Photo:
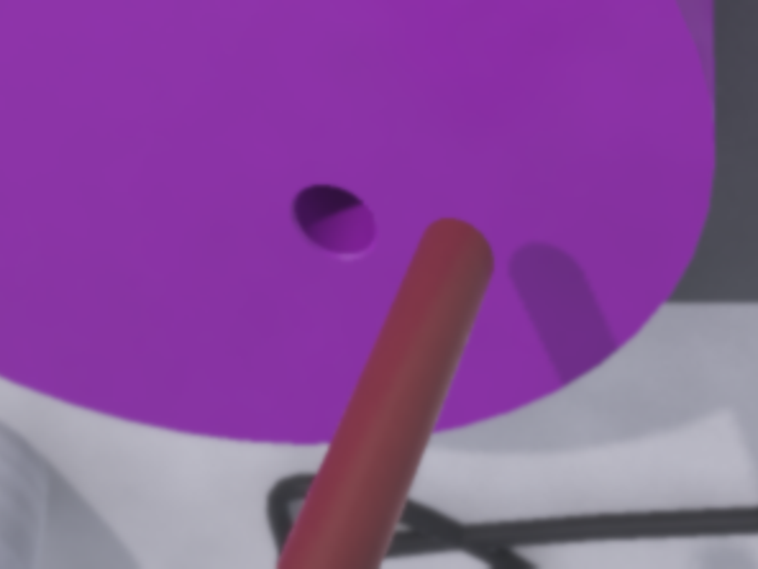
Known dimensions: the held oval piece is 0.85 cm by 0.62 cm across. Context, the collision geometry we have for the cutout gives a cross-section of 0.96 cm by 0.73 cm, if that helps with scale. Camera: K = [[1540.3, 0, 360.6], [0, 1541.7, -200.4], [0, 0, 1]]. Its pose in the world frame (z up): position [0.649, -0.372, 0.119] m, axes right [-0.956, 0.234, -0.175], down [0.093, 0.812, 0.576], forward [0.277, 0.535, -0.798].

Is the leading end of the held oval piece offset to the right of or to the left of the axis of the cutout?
right
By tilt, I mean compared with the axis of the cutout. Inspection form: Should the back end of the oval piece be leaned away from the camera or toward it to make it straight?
The back end should be leaned 2° away from the camera.
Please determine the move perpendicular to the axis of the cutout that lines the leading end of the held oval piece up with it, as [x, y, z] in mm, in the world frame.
[14.3, 7.9, 0.0]
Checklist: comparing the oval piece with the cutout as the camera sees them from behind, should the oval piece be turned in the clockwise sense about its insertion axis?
No
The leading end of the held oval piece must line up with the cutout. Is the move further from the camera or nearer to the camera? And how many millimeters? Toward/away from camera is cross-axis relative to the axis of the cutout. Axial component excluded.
further, 12.4 mm
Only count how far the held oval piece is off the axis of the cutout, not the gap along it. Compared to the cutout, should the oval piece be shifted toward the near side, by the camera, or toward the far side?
Toward the far side, 12.4 mm.
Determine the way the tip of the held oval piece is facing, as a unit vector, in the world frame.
[-0.17, 0.10, -0.98]
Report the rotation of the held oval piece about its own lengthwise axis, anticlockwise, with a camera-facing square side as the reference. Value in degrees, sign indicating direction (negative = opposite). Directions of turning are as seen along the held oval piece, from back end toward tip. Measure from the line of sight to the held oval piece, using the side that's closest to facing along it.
12
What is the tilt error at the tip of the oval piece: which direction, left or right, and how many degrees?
Right, 11°
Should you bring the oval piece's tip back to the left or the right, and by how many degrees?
The left, 11°
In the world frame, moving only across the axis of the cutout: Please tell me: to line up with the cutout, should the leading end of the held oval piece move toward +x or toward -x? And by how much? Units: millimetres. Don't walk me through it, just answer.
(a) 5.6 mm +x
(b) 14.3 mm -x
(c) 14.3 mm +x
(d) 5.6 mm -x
c
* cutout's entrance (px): (334, 222)
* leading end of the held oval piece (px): (456, 256)
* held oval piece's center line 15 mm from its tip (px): (393, 408)
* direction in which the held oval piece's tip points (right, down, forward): [0.35, -0.50, 0.79]
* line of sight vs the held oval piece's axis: 51°
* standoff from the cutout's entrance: 10.2 mm
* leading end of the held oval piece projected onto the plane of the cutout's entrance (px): (471, 158)
